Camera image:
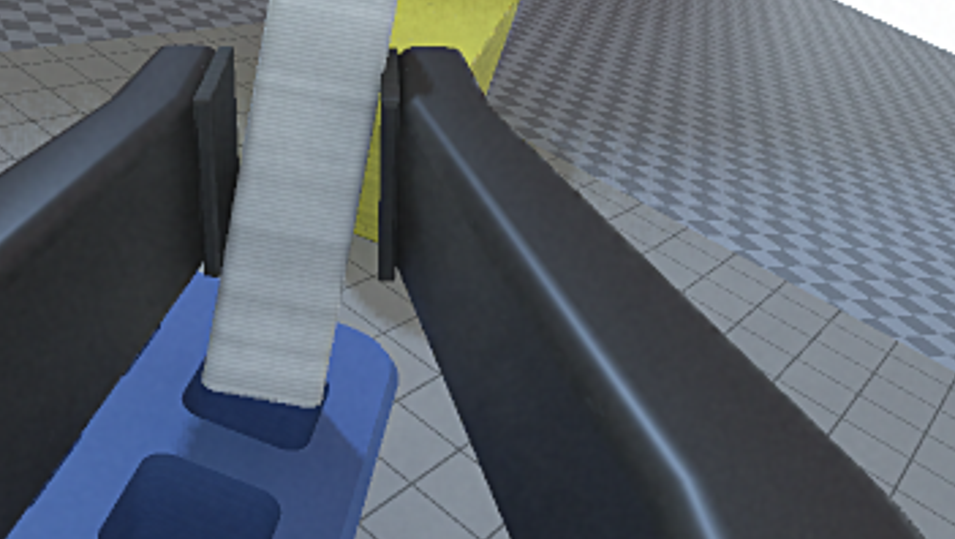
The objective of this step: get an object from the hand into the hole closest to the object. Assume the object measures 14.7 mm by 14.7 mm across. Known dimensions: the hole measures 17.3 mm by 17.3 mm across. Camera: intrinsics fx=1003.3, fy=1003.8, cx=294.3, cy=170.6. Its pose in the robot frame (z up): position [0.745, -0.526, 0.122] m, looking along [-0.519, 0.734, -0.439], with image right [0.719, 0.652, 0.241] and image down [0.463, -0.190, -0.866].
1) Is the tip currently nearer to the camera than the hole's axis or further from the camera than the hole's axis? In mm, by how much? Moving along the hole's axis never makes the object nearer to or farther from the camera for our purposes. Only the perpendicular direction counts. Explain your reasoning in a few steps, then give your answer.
Tip at (262, 381), hole at (258, 392)
Gap along the axis ≈ 4.6 mm
Pushed straight in, it lands at (254, 409)
Its miss has a component of 17.3 px nearer to the camera
Scale that way ≈ 4.98 px/mm
Offset = 17.3 / 4.98 = 3.5 mm
=> nearer, 3.5 mm
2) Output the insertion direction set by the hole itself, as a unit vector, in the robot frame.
[0.00, 0.00, -1.00]
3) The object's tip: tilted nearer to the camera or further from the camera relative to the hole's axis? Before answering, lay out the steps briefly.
If it were straight, the object would be seen about 52° from end-on
It's seen about 72° from end-on
Its back end leans 72 - 52 = 20° further from the camera, so its tip points nearer to the camera
=> nearer
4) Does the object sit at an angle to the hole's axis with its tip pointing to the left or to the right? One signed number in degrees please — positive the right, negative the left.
+6
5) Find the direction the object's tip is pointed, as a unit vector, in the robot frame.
[0.27, -0.23, -0.94]
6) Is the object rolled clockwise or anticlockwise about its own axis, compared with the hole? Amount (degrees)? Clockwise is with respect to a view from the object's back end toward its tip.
anticlockwise, 10 deg
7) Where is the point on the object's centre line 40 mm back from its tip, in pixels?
(320, 67)
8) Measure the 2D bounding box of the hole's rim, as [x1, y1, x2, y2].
[173, 335, 334, 457]
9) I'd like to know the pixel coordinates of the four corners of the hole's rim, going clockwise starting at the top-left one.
(218, 335), (334, 378), (303, 457), (173, 407)
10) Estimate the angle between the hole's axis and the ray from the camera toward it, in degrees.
51 deg
